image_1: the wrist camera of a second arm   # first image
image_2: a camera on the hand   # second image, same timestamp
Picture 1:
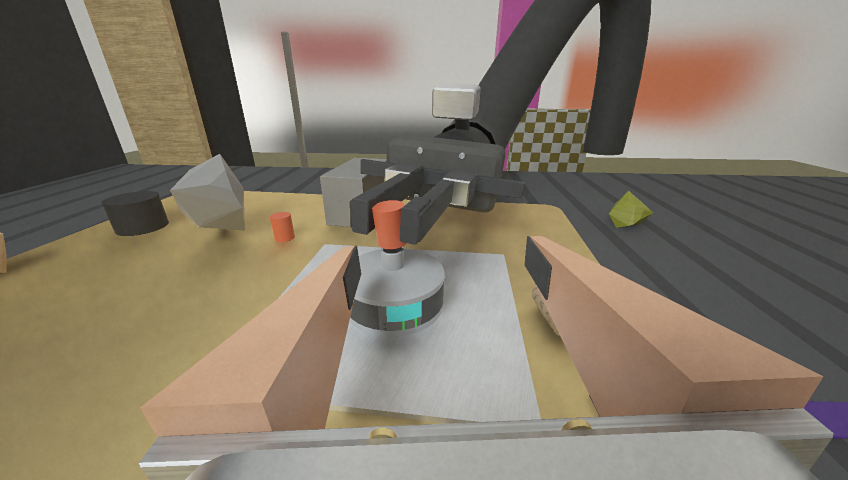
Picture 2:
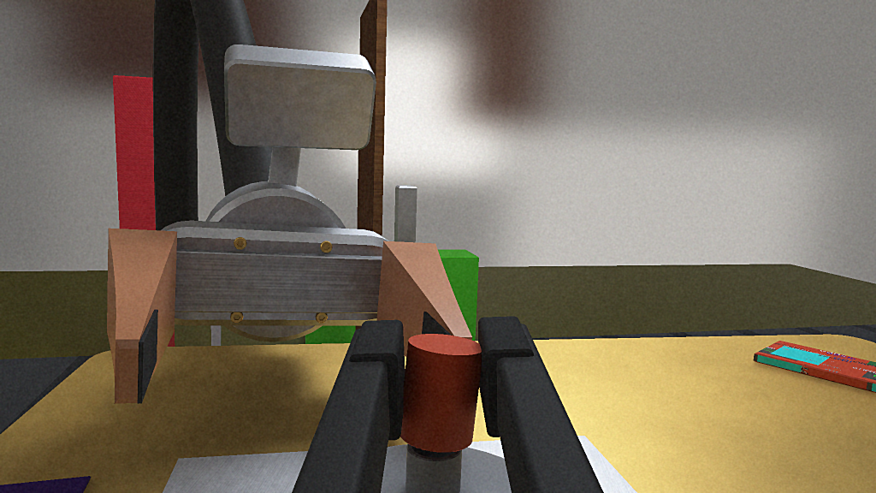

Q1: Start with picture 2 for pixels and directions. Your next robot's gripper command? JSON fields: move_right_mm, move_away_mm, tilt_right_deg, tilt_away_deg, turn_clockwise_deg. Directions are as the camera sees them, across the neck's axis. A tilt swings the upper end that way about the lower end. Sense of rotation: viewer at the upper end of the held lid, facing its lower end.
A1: {"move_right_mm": -0.1, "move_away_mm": 1.8, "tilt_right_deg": -4, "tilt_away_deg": -3, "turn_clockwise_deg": 0}
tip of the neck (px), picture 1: [392, 249]
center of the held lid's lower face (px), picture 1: [393, 242]
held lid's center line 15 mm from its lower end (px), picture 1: [389, 217]
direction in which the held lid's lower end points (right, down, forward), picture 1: [0.09, 0.88, 0.46]
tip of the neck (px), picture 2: [434, 446]
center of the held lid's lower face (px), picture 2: [435, 436]
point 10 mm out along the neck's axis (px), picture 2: [436, 404]
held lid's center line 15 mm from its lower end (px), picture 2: [442, 371]
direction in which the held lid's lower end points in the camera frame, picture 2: [-0.11, 0.99, 0.10]
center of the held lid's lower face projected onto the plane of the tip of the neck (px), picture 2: [434, 450]
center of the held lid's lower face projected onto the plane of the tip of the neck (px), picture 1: [393, 247]

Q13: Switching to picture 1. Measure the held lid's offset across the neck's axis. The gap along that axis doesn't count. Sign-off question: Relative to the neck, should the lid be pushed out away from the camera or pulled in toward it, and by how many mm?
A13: In toward the camera, 2 mm
